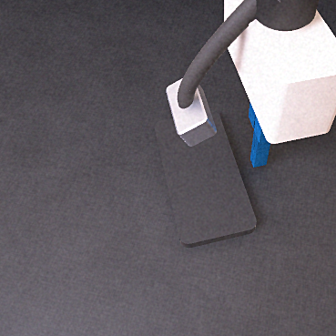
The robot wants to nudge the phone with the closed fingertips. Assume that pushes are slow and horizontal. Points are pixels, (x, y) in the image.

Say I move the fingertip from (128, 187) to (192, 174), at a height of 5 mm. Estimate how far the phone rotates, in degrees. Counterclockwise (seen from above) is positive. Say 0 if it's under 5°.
0

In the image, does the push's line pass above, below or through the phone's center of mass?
Through it

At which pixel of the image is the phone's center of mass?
(201, 172)
